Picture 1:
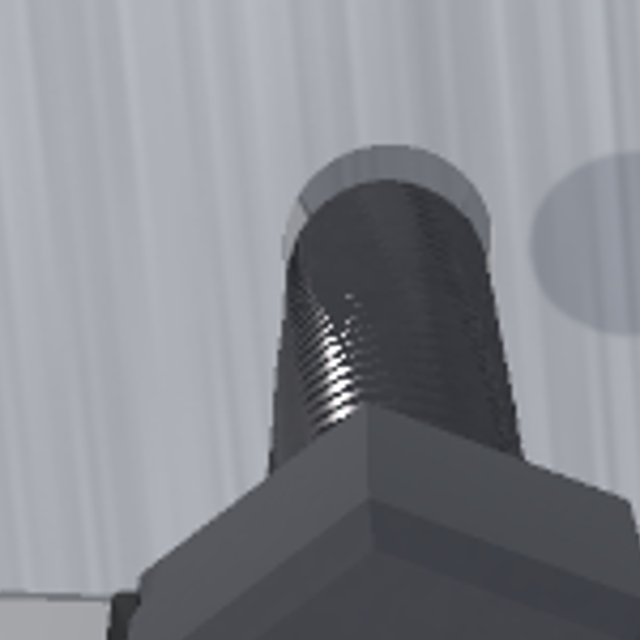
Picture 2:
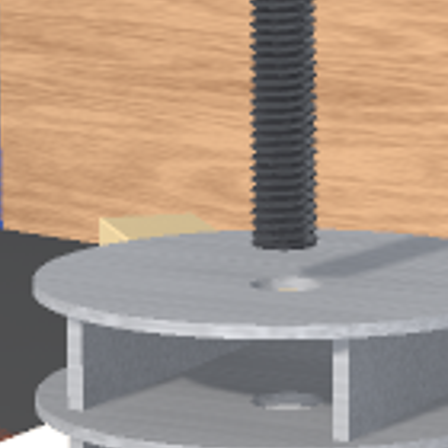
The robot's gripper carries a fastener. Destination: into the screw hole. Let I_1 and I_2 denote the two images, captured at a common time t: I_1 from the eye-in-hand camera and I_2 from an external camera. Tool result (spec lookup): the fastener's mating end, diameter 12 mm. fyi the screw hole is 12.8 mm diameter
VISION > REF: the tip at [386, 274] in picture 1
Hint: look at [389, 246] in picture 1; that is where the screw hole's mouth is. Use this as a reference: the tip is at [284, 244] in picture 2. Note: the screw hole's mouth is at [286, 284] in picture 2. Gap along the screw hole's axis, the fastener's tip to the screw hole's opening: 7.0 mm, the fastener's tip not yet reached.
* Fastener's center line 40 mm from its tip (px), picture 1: [398, 530]
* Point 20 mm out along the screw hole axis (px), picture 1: [394, 346]
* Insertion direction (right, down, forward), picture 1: [-0.08, -0.14, 0.99]
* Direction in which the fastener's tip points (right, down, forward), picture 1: [-0.08, -0.14, 0.99]
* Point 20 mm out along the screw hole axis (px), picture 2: [286, 171]
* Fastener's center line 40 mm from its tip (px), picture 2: [283, 15]
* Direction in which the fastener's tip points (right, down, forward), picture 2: [-0.01, 0.98, 0.18]
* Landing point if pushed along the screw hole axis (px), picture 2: [284, 284]
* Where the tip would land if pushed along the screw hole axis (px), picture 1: [385, 242]
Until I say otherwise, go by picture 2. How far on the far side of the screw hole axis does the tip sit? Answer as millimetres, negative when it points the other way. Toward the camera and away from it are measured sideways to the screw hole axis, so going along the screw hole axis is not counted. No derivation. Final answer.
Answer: 0
